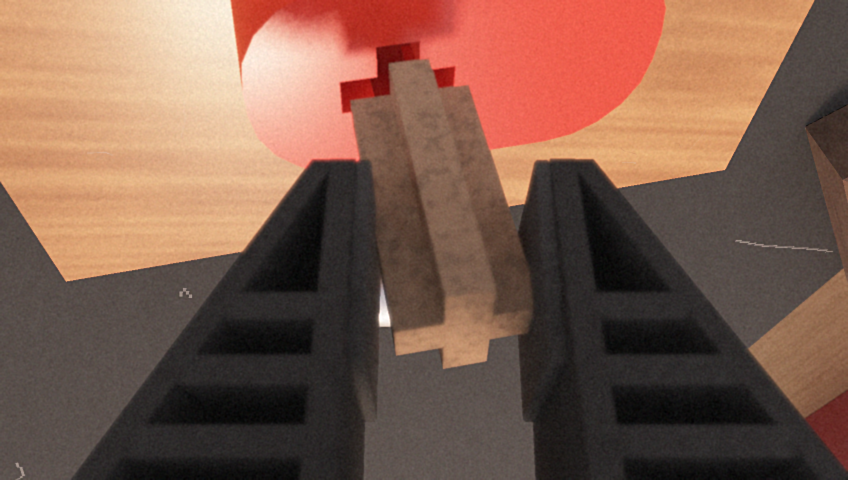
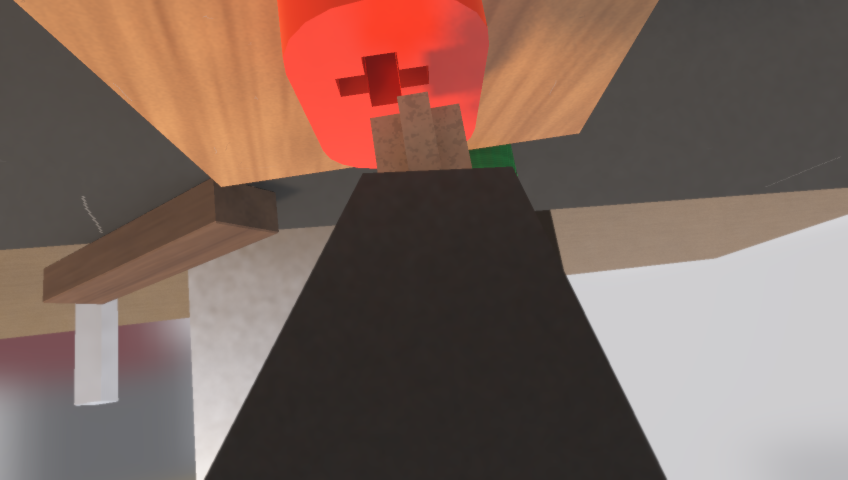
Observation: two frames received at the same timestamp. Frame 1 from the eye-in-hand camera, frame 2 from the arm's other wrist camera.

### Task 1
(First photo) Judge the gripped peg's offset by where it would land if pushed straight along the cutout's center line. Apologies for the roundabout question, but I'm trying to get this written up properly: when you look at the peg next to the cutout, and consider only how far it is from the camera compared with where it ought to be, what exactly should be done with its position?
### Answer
Move it farther from the camera
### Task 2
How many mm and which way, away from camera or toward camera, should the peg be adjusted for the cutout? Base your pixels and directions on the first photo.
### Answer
3.6 mm away from the camera.
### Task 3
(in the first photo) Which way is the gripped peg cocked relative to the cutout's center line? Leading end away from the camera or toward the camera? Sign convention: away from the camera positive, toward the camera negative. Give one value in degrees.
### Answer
+1
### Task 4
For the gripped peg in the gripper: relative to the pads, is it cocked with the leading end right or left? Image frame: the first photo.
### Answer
left
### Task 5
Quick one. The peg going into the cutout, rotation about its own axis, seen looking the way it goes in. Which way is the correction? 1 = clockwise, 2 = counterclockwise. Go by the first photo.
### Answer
1
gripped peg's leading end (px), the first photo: [410, 106]
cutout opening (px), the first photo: [398, 90]
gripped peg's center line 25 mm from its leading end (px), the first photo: [461, 308]
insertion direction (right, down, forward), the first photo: [-0.23, -0.79, 0.56]
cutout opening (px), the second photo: [383, 81]
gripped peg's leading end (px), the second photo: [415, 118]
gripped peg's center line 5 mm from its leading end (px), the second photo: [420, 149]
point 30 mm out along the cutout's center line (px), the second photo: [414, 284]
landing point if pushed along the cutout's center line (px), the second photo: [408, 77]
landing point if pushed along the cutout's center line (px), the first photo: [397, 65]
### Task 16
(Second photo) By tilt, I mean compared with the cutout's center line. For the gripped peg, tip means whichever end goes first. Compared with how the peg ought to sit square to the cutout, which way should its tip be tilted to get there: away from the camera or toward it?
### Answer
Toward it
